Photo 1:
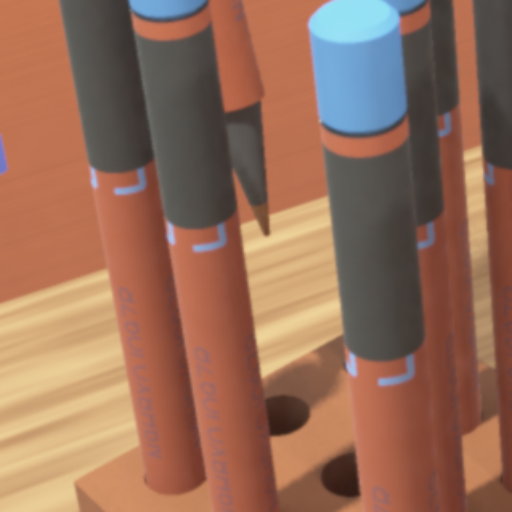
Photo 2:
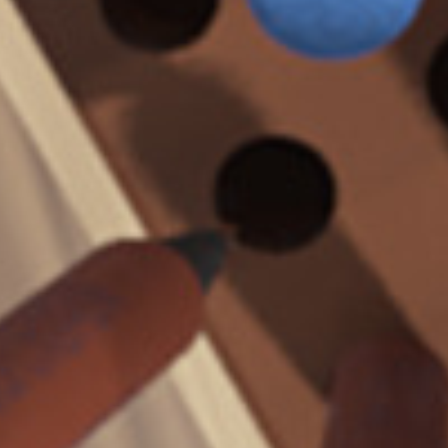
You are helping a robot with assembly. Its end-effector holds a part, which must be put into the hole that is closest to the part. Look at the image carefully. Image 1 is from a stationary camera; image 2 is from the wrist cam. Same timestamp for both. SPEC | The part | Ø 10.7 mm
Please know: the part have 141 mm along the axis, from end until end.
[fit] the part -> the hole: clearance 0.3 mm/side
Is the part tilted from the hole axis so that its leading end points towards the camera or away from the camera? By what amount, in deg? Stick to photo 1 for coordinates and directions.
towards, 13°

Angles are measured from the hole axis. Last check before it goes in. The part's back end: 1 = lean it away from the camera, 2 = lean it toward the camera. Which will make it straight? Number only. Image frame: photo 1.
2

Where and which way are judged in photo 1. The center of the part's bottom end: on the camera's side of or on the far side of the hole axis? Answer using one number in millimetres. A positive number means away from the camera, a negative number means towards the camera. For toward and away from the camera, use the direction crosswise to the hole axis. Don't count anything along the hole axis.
2

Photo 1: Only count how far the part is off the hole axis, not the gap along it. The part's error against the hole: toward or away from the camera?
Away
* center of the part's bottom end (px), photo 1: (267, 235)
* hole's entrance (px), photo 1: (278, 415)
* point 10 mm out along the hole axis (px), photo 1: (272, 370)
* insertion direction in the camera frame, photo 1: [0.07, 0.86, 0.50]
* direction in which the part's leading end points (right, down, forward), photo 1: [0.21, 0.93, 0.29]
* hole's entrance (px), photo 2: (275, 194)
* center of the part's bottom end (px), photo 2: (230, 229)
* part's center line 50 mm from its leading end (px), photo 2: (19, 397)
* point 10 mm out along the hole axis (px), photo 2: (269, 210)
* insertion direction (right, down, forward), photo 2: [0.31, -0.16, 0.94]
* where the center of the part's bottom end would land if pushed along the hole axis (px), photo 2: (253, 171)
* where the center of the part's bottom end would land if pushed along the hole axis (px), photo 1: (289, 406)
